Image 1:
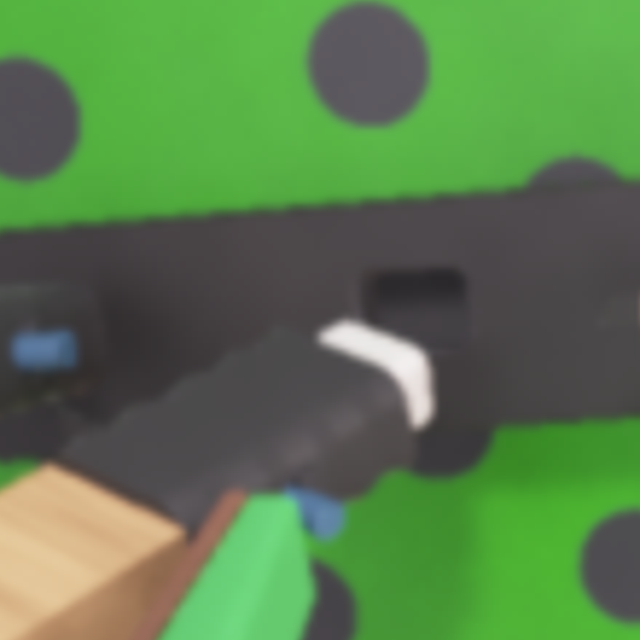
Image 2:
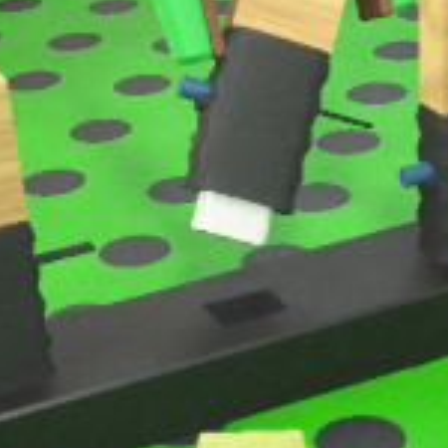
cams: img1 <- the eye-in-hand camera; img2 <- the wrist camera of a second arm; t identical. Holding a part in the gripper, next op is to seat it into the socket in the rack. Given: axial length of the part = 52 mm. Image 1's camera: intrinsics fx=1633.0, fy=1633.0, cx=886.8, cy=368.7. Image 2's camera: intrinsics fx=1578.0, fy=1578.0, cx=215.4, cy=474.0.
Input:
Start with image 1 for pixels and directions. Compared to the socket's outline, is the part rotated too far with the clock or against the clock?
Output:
with

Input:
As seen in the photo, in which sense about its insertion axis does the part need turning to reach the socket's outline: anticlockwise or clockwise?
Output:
anticlockwise

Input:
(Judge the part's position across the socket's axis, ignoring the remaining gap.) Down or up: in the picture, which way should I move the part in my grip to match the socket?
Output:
up

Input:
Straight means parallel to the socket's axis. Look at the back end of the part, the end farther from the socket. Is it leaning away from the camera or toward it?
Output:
Away

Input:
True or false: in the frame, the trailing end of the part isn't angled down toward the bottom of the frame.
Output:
False

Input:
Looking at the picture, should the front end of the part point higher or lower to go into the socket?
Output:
lower

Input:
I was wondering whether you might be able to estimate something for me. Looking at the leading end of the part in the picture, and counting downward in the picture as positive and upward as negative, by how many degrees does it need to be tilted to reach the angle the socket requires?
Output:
+9°
